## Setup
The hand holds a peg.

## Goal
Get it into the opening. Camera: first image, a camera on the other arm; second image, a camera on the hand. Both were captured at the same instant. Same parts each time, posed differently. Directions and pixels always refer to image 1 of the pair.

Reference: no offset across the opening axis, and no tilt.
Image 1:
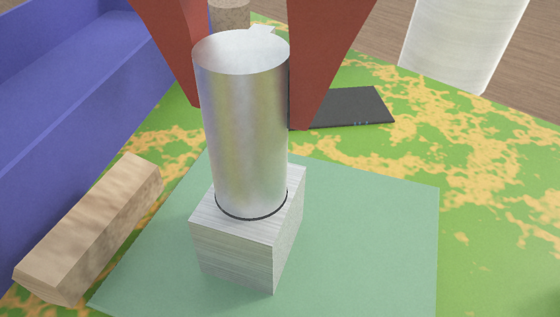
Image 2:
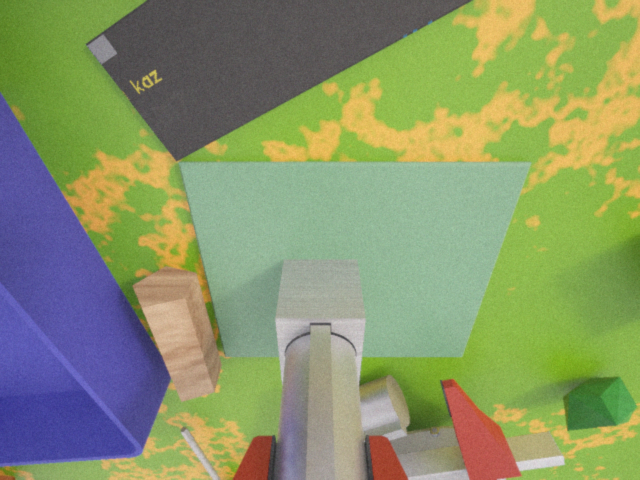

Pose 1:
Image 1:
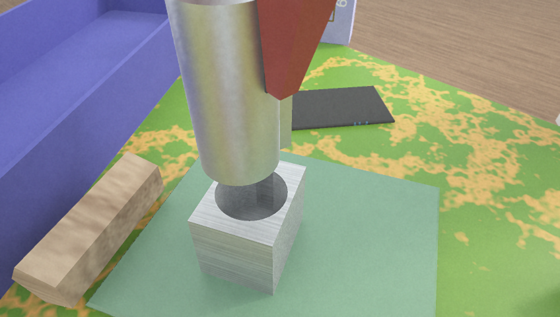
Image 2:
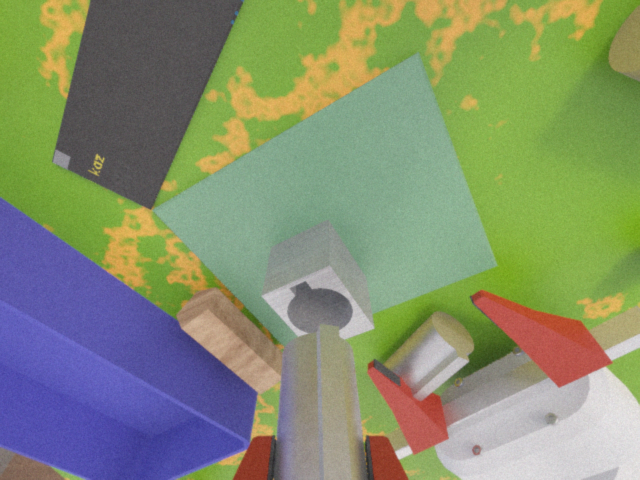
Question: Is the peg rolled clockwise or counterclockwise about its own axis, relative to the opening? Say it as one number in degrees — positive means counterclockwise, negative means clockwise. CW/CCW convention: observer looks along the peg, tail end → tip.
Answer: -43

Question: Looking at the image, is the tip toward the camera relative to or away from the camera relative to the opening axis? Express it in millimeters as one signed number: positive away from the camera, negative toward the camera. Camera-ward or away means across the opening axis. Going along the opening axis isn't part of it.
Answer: -0.8

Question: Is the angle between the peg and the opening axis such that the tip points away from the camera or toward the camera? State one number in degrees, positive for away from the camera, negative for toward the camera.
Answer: 2

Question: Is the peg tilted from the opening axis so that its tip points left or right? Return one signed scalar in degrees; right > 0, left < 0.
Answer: 1
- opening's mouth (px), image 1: (251, 191)
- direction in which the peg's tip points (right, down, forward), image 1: [0.00, 0.71, 0.70]
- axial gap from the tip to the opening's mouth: 16.1 mm

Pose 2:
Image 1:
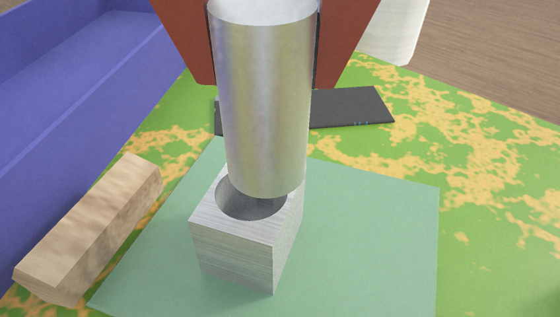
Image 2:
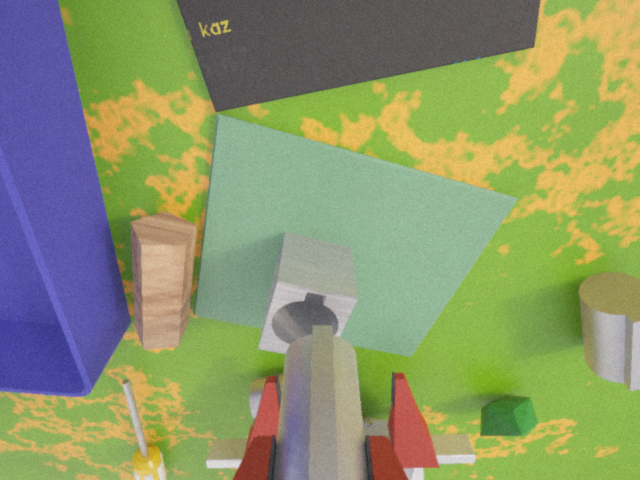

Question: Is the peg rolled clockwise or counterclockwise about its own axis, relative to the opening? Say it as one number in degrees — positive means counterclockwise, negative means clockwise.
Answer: 14

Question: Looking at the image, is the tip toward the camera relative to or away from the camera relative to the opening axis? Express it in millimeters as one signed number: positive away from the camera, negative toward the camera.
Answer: -2.4

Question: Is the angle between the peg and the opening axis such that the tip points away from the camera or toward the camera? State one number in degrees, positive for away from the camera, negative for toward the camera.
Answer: 0

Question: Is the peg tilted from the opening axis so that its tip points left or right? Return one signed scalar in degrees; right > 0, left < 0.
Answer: 0
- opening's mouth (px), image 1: (251, 191)
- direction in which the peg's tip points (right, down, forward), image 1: [-0.01, 0.74, 0.68]
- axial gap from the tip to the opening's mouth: 11.8 mm

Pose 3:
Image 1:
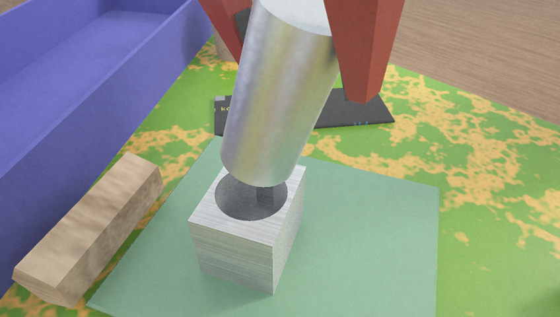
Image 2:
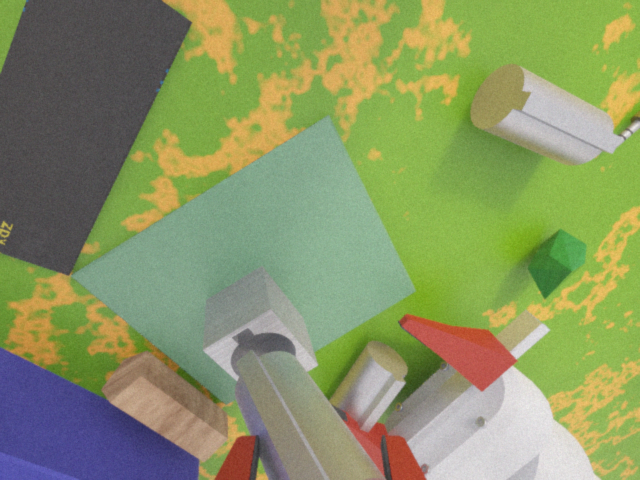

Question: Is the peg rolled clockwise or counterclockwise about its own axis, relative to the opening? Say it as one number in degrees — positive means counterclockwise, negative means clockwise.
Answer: -1

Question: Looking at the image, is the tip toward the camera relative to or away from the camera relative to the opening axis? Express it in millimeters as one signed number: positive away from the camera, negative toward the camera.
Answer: 1.3

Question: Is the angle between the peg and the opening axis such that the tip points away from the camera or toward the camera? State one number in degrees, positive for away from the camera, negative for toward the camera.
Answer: 7

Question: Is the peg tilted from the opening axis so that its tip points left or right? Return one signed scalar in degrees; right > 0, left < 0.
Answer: -14
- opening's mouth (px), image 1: (251, 191)
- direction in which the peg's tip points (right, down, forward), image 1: [-0.27, 0.64, 0.72]
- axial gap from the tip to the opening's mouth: 13.8 mm

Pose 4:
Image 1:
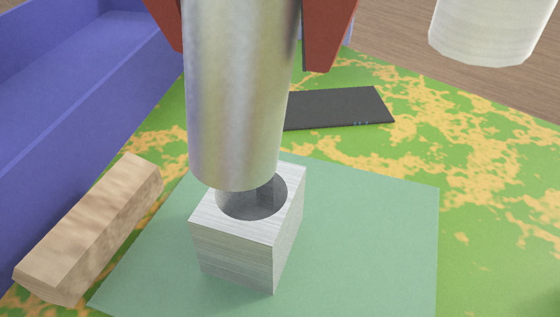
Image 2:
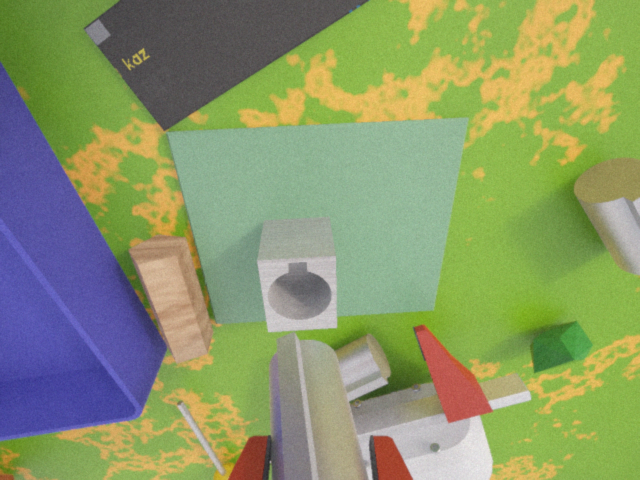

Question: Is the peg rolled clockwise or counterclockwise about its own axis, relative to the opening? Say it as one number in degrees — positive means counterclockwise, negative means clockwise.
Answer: 19

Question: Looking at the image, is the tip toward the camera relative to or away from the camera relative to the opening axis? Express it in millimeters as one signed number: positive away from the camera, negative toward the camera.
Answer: -9.1

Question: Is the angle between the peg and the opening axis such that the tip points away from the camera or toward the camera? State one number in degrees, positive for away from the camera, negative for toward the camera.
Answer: -1

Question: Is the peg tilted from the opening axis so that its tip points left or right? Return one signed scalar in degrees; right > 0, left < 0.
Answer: -7
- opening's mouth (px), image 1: (251, 191)
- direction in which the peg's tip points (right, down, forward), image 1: [-0.12, 0.76, 0.64]
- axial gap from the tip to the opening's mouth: 22.5 mm
